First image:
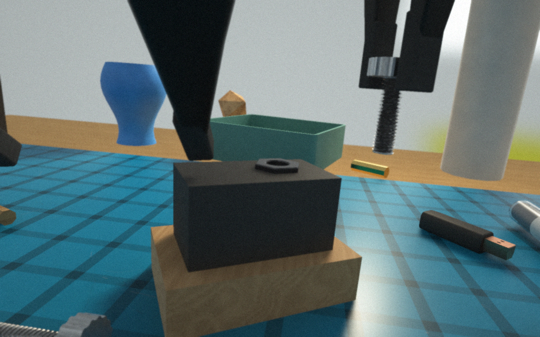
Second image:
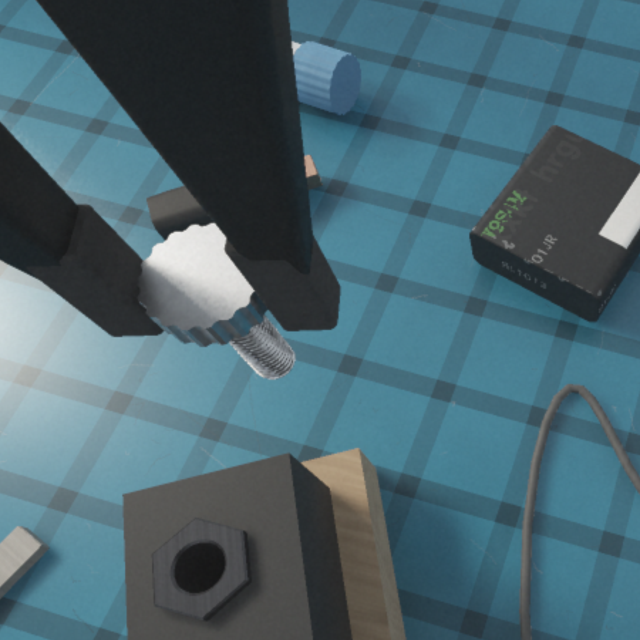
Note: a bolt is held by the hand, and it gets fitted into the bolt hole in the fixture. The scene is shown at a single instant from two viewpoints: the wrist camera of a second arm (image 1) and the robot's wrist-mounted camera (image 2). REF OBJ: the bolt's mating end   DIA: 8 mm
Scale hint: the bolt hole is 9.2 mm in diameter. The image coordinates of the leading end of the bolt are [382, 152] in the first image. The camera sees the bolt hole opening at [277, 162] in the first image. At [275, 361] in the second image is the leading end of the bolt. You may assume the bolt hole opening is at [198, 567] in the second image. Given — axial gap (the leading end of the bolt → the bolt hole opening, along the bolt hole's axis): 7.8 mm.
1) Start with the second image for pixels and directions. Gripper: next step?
Shift the bolt 10.4 mm left and 38.3 mm toward the bottom of the picture. Then guide it straight in.
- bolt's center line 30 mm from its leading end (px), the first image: [395, 70]
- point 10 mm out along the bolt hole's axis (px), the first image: [279, 138]
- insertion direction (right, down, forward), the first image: [-0.07, 0.96, 0.25]
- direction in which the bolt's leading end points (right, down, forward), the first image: [-0.07, 0.96, 0.25]
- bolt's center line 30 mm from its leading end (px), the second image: [211, 287]
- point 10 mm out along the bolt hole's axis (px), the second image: [173, 558]
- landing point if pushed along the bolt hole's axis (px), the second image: [288, 376]
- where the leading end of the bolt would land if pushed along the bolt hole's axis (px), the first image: [379, 172]
